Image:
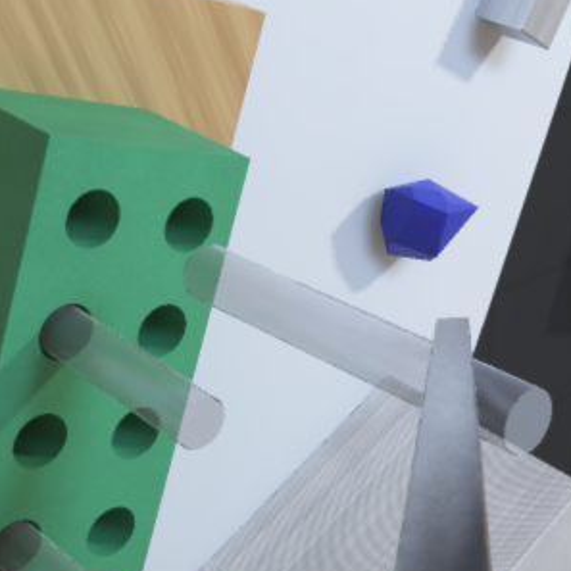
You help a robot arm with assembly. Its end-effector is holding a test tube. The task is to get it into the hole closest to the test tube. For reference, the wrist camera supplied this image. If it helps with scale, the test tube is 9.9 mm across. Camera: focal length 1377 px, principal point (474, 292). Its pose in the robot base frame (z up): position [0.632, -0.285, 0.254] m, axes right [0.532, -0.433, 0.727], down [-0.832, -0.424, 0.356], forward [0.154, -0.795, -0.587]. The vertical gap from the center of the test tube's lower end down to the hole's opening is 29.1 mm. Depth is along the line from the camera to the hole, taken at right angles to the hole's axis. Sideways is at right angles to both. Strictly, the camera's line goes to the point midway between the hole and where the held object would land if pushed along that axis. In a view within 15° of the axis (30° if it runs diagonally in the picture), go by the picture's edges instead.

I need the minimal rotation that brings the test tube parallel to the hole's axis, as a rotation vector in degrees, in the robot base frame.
[4, -3, 0]
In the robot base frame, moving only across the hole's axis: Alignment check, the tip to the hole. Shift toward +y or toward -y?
+y
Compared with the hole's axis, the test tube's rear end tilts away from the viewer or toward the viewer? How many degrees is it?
Toward, 4°
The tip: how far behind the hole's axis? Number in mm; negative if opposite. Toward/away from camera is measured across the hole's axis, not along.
+2.6
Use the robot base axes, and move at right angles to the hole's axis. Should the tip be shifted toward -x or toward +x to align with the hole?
-x
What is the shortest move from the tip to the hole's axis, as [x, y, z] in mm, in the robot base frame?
[-2.1, 2.4, 0.0]
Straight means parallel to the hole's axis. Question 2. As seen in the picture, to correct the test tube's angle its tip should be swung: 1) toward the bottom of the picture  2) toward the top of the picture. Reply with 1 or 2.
2
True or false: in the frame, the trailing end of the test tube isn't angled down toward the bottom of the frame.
True
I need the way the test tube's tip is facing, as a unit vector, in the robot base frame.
[-0.05, -0.07, -1.00]
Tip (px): (204, 270)
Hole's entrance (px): (93, 219)
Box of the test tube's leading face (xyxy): [183, 245, 225, 295]
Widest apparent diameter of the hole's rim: 63 px
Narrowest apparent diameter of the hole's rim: 50 px
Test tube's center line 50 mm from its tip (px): (403, 363)
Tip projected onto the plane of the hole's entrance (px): (108, 216)
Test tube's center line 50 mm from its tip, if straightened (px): (406, 385)
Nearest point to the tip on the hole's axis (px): (189, 274)
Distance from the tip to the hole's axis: 3.2 mm
